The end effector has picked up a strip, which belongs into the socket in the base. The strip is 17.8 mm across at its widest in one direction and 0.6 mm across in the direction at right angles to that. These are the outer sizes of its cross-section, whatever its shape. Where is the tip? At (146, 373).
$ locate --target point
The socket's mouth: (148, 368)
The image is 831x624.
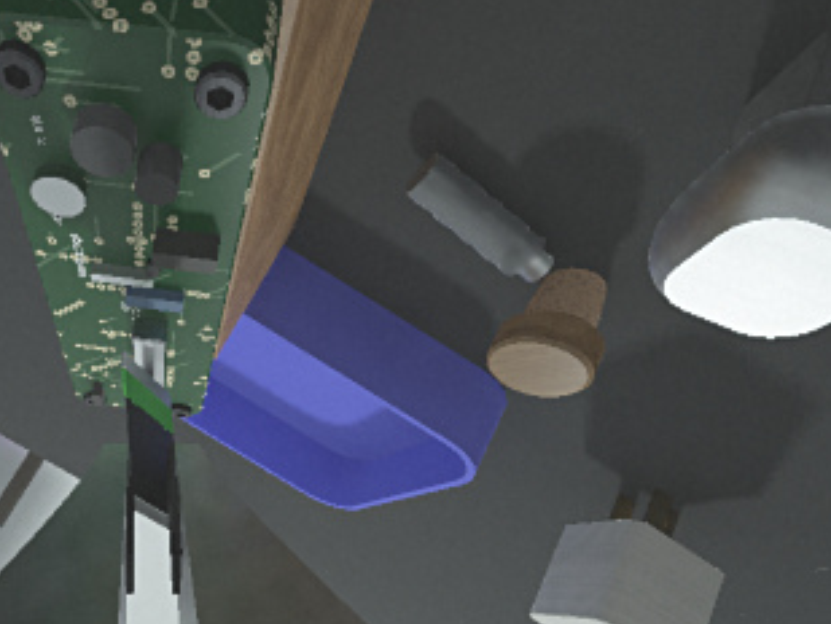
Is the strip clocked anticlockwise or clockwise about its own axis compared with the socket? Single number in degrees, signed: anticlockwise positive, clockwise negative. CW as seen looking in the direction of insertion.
31

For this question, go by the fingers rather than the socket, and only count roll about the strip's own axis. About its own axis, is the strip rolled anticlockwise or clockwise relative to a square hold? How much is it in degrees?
32° anticlockwise

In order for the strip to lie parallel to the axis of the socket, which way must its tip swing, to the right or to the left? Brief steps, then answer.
Tip at (146, 373)
20 mm back along its center line: (154, 463)
If it were straight, that would be at (130, 469)
The difference has a component of 22.0 px to the right
At about 5.35 px/mm, that's 22.0 / 5.35 = 4.1 mm
Its rear end leans asin(4.1 / 20) = 12° that way, so its tip points to the left
So: right

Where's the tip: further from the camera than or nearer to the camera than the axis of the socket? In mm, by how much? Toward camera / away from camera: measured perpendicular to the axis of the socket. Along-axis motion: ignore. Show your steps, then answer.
Tip at (146, 373), socket at (148, 368)
Gap along the axis ≈ 4.0 mm
Pushed straight in, it lands at (149, 355)
Its miss has a component of 12.7 px nearer to the camera
Scale that way ≈ 2.15 px/mm
Offset = 12.7 / 2.15 = 5.9 mm
So: 5.9 mm nearer

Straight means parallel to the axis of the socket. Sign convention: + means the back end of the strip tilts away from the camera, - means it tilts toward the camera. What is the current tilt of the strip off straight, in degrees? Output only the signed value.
-12

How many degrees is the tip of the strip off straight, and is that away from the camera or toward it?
12°, away from the camera
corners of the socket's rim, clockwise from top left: (143, 346), (152, 347), (152, 386), (144, 385)
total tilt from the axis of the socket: 17°
